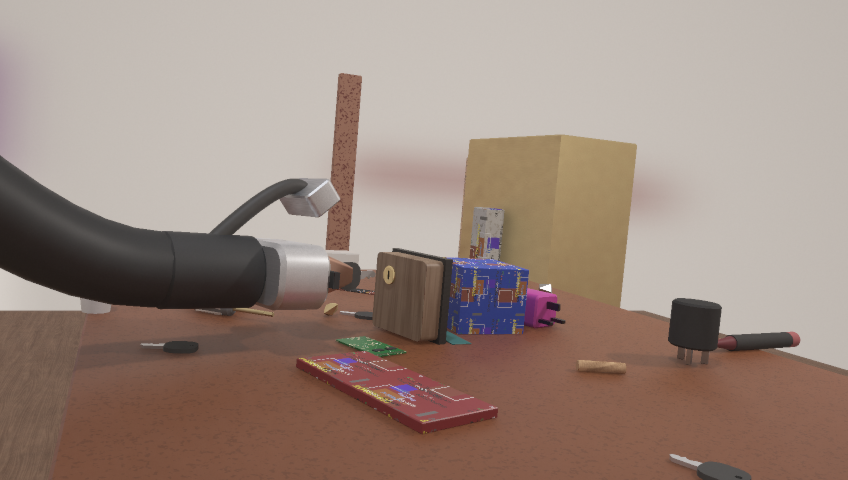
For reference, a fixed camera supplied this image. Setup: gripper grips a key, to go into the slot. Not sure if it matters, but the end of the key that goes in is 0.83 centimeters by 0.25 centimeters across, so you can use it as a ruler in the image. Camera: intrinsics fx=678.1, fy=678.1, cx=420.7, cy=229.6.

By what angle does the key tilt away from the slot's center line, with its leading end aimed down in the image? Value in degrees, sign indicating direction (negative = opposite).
-0.4
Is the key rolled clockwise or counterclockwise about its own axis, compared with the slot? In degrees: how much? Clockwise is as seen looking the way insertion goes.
Unclear from this view: probably between 26.0 degrees clockwise and 21.0 degrees counterclockwise. I'd look again from closer, or from another side.
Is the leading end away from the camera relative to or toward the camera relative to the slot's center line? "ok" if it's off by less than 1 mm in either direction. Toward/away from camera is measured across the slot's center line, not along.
away
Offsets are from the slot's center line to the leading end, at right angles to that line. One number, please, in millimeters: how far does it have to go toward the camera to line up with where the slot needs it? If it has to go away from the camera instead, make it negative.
+4.0 mm
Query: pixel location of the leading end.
[374, 274]
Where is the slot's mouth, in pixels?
[388, 275]
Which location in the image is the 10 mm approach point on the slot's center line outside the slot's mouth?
[380, 275]
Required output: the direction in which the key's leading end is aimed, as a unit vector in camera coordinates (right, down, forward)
[0.77, 0.01, 0.64]
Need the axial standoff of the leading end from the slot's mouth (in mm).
13.6 mm
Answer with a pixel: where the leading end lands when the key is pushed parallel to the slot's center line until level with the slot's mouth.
[386, 274]
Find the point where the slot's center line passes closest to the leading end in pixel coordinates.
[377, 275]
